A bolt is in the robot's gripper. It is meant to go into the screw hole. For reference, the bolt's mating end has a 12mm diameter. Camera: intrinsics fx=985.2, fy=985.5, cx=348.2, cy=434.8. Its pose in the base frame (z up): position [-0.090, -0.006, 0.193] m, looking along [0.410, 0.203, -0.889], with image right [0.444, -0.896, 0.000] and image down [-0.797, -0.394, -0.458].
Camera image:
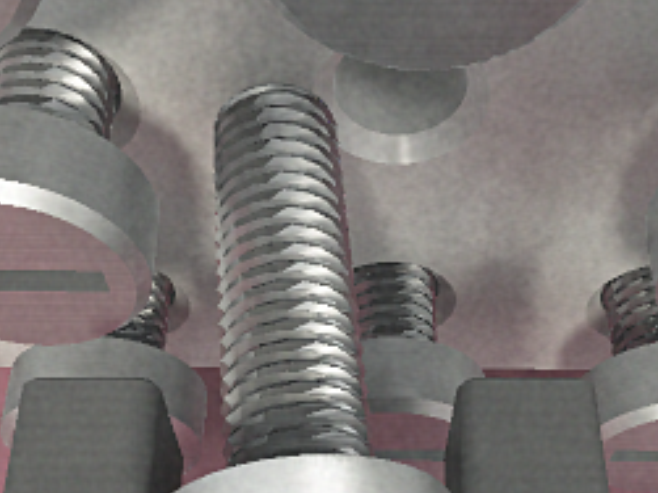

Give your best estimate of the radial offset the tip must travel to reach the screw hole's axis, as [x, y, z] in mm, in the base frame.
[5.3, -10.8, 1.4]
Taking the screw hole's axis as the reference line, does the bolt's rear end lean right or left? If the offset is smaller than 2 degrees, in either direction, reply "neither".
Right
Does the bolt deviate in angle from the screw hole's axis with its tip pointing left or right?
Left
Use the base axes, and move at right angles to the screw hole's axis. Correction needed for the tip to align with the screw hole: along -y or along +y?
-y
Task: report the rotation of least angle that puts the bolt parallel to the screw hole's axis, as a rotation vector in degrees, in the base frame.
[0, -1, -6]
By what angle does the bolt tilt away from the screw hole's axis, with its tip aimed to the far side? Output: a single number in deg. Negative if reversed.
+1.0
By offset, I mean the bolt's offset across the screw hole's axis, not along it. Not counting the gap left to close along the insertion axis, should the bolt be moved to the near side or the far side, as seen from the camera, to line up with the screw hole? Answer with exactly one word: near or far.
near
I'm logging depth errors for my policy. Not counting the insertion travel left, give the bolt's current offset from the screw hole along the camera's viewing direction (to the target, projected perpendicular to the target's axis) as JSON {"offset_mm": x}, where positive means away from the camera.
{"offset_mm": 2}
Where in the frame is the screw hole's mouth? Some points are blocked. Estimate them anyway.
(400, 101)
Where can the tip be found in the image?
(274, 128)
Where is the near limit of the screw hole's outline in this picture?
(405, 46)
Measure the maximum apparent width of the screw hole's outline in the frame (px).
136
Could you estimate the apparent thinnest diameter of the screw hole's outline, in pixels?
103
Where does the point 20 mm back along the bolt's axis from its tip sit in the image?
(287, 299)
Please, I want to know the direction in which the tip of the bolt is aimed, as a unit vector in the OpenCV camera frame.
[-0.09, -0.88, 0.47]
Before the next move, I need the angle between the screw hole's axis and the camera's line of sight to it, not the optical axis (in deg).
44.1
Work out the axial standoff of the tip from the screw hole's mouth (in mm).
2
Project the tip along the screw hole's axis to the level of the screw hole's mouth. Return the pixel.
(275, 112)
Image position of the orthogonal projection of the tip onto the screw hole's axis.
(401, 117)
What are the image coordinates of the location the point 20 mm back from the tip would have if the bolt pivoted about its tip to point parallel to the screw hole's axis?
(265, 302)
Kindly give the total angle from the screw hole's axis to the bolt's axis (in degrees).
5.6
